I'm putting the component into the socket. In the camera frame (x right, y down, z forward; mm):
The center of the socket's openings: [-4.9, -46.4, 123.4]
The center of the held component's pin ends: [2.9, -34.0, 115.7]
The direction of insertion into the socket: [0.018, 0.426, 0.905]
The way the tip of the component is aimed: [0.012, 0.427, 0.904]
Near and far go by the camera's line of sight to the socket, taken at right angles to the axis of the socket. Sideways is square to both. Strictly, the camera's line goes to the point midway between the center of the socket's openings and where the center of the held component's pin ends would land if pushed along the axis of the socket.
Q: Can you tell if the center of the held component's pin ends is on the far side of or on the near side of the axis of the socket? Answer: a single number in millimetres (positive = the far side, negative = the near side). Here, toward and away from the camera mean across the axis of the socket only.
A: -15
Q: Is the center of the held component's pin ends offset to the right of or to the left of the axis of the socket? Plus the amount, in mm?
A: 7 mm right
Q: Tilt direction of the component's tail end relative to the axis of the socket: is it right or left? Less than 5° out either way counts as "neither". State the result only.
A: neither
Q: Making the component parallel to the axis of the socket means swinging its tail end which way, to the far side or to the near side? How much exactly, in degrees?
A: 0°
